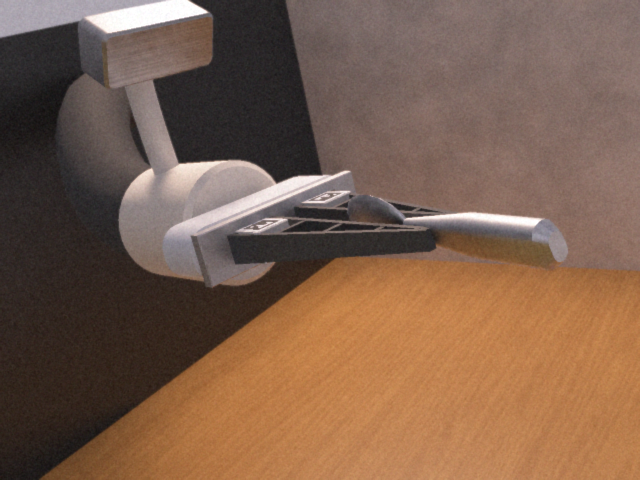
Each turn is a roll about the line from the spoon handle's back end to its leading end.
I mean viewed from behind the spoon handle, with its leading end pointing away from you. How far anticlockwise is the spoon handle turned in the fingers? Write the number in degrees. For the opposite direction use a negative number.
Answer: -15

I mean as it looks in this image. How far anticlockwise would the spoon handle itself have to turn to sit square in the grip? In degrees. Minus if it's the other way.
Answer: -15
